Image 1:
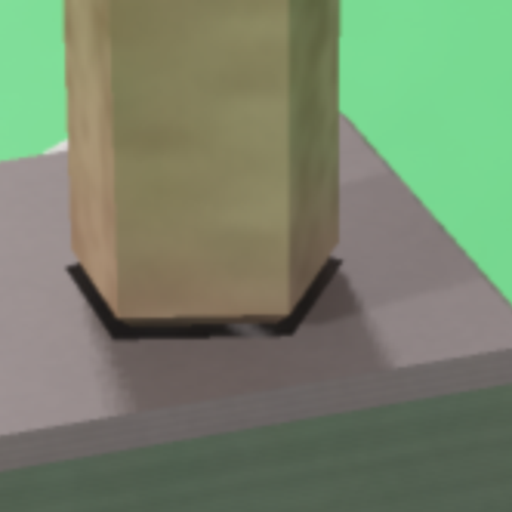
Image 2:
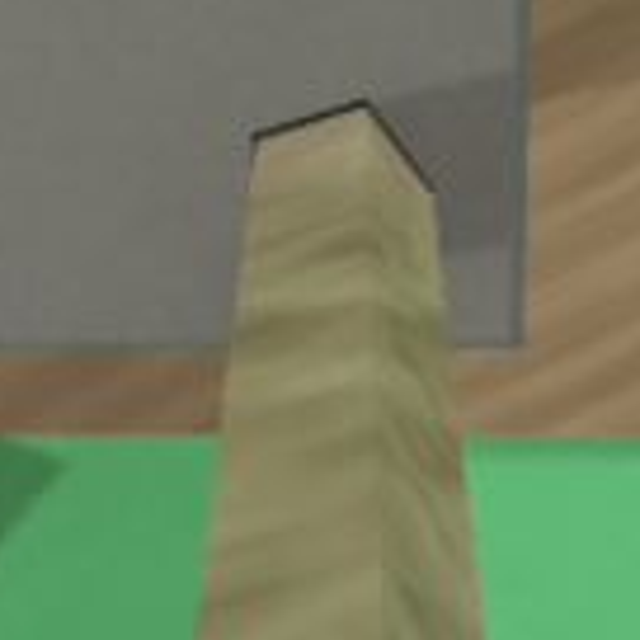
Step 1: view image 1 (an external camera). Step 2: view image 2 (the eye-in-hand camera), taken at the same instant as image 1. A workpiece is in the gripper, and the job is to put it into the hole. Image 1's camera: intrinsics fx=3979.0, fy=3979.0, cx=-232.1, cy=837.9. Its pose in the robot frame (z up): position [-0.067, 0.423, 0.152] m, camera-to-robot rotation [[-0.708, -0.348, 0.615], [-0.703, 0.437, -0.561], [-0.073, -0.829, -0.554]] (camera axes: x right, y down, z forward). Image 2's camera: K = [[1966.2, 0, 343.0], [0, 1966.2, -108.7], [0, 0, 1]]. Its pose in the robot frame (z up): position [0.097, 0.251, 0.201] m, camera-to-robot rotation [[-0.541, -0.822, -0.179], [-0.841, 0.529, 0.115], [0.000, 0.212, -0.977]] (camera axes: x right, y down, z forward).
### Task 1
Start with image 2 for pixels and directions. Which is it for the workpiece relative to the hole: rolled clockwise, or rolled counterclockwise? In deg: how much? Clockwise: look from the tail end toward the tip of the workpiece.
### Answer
0°
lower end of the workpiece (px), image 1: [204, 280]
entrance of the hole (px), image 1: [203, 284]
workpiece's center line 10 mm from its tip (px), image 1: [201, 98]
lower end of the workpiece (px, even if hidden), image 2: [335, 190]
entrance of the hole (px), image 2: [334, 189]
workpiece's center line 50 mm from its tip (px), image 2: [331, 546]
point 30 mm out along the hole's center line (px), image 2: [332, 368]
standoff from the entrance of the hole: 0.2 mm
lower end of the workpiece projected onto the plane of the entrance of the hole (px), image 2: [335, 189]
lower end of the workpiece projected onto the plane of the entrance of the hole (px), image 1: [204, 283]
